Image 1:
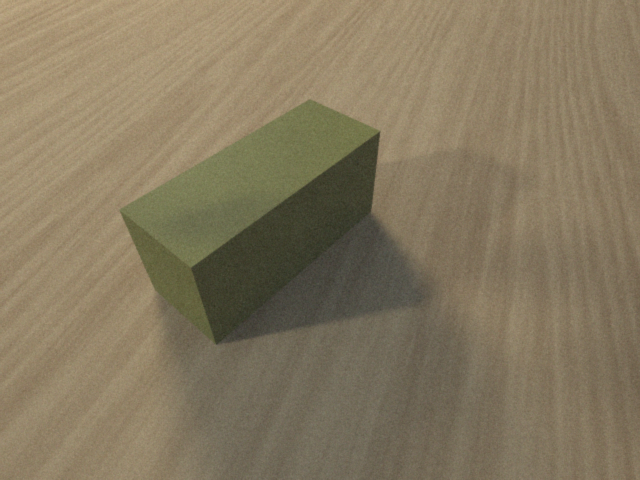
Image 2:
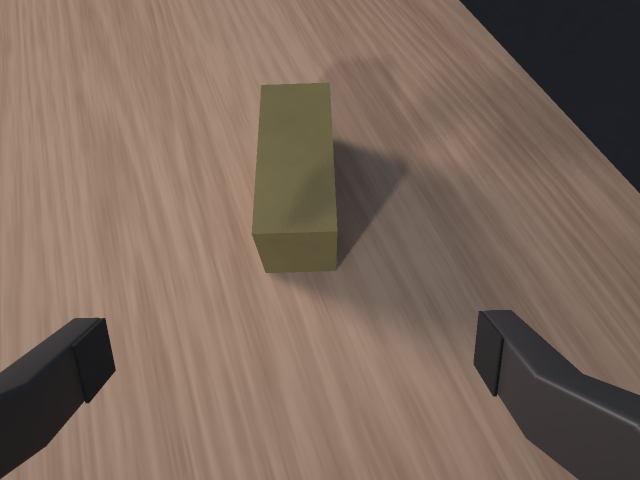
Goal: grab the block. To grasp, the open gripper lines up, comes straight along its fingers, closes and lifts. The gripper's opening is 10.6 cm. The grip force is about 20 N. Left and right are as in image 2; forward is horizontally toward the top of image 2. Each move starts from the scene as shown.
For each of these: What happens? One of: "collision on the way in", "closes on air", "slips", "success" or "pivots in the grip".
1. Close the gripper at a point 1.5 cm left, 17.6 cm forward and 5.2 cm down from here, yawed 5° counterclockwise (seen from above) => success
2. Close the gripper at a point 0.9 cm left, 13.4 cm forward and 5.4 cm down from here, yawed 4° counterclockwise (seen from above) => success
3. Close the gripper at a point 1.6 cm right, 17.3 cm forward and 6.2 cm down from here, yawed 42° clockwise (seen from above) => slips
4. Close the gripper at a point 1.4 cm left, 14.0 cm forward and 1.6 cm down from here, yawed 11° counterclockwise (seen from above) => closes on air
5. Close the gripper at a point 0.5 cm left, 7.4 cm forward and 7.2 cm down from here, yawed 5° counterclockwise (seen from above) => success
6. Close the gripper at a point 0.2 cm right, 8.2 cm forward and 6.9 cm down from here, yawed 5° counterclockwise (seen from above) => success
